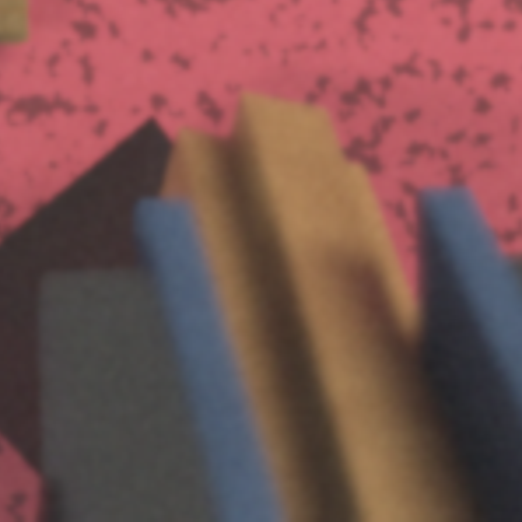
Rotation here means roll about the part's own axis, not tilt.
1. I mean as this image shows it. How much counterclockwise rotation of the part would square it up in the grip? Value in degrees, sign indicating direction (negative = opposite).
15
